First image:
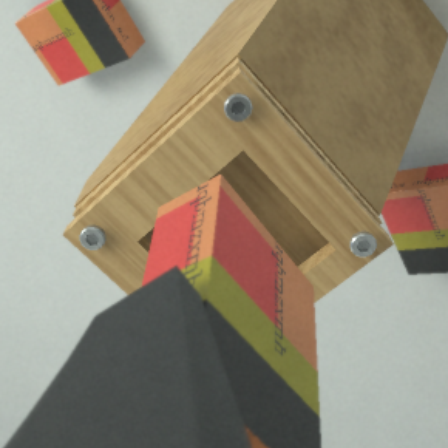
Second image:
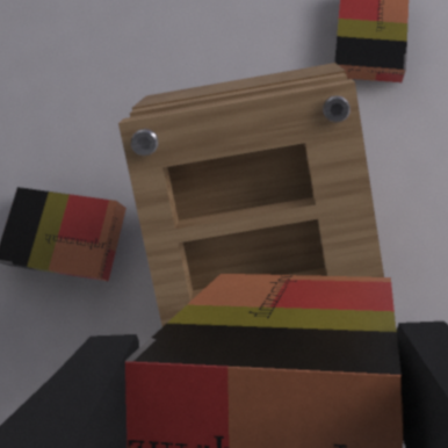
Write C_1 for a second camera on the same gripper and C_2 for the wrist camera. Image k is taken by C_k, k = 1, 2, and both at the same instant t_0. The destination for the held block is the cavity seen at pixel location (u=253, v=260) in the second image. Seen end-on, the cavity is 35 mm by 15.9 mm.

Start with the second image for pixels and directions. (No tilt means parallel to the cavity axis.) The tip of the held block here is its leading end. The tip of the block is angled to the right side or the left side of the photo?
It is angled to the right side.

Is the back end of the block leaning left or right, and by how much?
Left, 10.3°

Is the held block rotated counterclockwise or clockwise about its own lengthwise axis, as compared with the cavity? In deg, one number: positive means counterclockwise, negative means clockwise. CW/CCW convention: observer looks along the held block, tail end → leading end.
-7.8

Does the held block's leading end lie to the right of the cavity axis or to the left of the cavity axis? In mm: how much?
10 mm right

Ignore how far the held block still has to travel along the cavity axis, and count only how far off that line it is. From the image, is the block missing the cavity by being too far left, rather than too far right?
No

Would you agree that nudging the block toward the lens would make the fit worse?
Yes

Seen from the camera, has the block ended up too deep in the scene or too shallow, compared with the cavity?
Too shallow

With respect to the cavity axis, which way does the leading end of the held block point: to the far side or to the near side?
Far side

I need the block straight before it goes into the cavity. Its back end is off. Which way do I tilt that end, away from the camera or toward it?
Away from the camera.
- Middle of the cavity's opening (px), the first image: (266, 221)
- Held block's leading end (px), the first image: (238, 248)
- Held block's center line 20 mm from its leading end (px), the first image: (233, 321)
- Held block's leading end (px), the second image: (304, 313)
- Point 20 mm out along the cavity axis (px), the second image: (253, 299)
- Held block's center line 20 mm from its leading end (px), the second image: (290, 348)
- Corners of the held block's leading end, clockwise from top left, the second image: (221, 273), (390, 277), (393, 355), (222, 347)
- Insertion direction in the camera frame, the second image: [-0.02, -0.16, 0.99]
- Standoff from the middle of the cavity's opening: 31 mm
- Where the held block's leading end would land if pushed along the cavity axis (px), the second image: (294, 250)
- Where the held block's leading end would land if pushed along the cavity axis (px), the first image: (235, 194)
